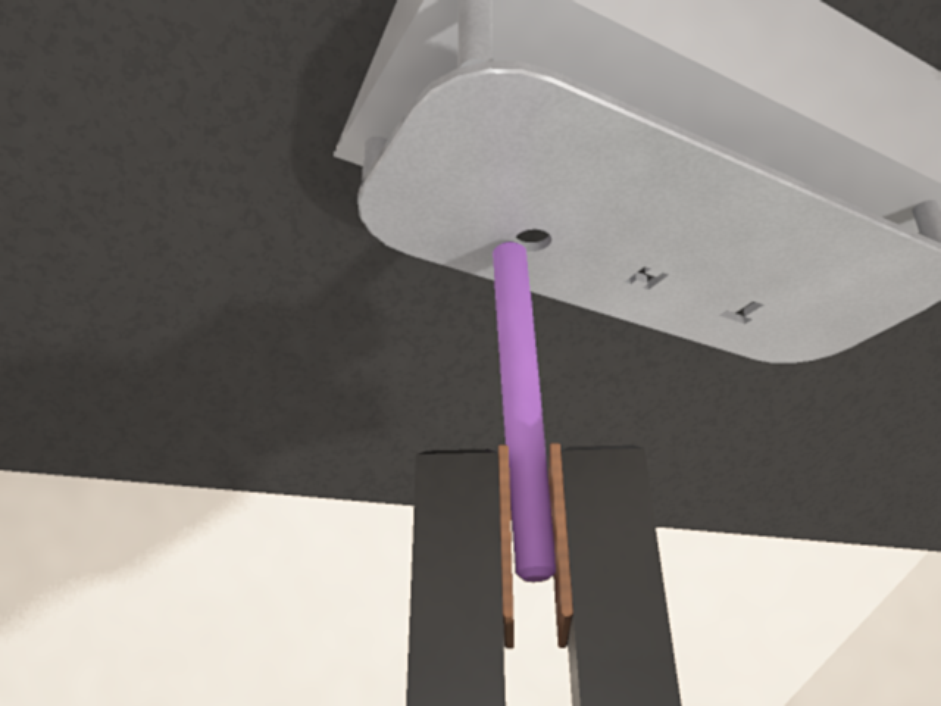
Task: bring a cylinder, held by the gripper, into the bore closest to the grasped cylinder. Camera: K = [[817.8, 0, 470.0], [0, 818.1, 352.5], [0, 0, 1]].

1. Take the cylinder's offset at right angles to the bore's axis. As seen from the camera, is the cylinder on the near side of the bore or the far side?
far
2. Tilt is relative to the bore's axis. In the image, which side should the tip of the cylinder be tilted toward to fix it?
Right
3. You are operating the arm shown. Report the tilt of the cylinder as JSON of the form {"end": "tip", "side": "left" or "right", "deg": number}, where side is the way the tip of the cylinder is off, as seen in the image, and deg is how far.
{"end": "tip", "side": "left", "deg": 2.0}
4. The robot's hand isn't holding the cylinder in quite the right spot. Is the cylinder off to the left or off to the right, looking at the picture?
It's off to the left.
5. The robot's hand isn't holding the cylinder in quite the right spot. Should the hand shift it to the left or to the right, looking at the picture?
It should shift it to the right.
